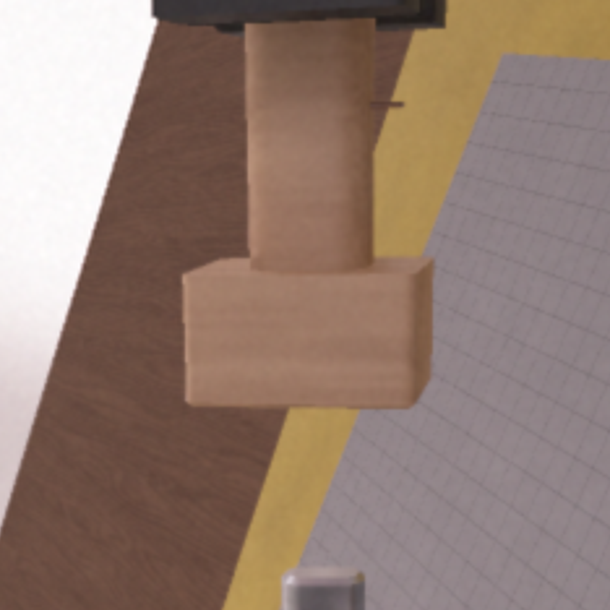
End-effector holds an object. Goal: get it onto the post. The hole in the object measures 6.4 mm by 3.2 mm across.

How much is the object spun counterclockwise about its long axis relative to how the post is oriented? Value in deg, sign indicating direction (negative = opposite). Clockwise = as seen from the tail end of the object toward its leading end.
-9.5

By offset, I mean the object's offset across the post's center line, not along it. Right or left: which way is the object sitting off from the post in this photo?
left

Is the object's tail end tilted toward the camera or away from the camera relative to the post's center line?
Away

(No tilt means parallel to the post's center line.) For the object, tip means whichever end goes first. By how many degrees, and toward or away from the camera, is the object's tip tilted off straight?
5.0 degrees, toward the camera.

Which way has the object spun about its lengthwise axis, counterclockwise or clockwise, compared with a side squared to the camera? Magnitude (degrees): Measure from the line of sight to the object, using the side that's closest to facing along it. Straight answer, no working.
Clockwise, 9.8°

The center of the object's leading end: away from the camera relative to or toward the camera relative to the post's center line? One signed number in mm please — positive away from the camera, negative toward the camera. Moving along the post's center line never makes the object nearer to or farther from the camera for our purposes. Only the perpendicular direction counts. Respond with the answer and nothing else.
+5.5

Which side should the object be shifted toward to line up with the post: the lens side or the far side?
the lens side

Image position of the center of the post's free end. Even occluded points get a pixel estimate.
(323, 571)

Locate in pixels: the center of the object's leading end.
(313, 392)

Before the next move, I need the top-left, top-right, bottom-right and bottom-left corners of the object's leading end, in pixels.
(184, 407), (225, 377), (432, 378), (414, 410)

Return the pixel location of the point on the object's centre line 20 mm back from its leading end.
(310, 107)

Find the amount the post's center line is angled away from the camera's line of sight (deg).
68.5°

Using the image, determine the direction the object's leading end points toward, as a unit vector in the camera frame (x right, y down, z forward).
[0.03, 0.95, 0.31]

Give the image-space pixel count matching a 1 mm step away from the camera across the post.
5.0

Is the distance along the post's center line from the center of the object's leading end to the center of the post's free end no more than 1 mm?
No

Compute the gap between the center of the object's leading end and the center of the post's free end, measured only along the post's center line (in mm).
12.1 mm

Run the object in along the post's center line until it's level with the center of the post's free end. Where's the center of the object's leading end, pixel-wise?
(314, 546)

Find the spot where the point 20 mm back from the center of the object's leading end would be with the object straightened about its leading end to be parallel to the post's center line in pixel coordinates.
(310, 108)
